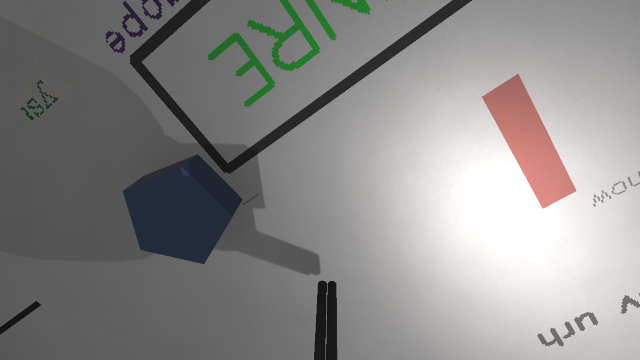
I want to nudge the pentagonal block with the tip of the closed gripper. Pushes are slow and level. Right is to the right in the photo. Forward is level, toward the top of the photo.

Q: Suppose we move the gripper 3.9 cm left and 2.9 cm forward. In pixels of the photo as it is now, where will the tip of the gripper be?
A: [210, 213]

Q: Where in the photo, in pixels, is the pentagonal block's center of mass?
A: [184, 210]

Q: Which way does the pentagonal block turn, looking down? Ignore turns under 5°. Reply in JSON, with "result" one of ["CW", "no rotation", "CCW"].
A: {"result": "CCW"}

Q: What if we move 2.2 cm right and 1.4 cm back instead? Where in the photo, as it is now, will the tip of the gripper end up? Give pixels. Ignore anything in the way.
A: [384, 319]
